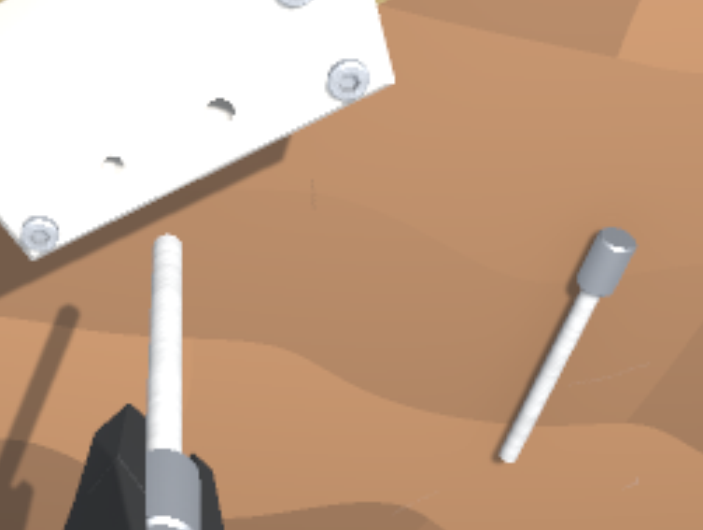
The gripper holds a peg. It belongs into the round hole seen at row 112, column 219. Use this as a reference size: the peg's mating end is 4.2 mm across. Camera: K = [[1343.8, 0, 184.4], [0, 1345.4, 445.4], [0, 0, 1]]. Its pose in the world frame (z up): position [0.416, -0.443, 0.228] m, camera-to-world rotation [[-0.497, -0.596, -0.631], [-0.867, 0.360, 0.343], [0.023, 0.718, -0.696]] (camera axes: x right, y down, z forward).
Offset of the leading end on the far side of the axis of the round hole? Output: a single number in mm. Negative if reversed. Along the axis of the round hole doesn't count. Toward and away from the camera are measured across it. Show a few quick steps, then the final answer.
Leading end at [167, 247], round hole at [219, 112]
Gap along the axis ≈ 20.5 mm
Pushed straight in, it lands at [165, 166]
Its miss has a component of 51.4 px to the far side
Scale that way ≈ 5.63 px/mm
Offset = 51.4 / 5.63 = 9.1 mm
Final answer: 9.1
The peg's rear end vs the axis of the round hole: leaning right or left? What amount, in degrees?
Left, 1°
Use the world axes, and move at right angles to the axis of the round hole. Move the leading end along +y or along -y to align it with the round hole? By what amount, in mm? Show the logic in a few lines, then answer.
Move right ≈ 8.6 mm, along [-0.46, -0.89, 0.00]
Move to the far side ≈ -9.1 mm, along [-0.89, 0.46, 0.00]
y: 8.6 × -0.89 + -9.1 × 0.46 = -11.8 mm
Final answer: -y, 11.8 mm
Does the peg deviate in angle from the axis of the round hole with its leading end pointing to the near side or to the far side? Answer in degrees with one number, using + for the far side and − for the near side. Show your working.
If it were straight, the peg would be seen about 37° from end-on
It's seen about 28° from end-on
Its rear end leans 37 - 28 = 9° to the near side, so its leading end points to the far side
Final answer: 9
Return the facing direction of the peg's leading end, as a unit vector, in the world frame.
[-0.15, 0.06, -0.99]
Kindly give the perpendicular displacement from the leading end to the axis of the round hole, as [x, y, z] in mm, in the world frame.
[4.2, -11.8, 0.0]
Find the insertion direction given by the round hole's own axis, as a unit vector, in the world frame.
[0.00, 0.00, -1.00]
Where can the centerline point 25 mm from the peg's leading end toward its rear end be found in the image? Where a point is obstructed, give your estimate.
[165, 340]
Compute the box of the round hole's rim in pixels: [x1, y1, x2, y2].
[203, 98, 234, 125]
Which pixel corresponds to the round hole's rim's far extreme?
[219, 125]
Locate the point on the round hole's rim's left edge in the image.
[203, 112]
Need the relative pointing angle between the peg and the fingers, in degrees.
0°
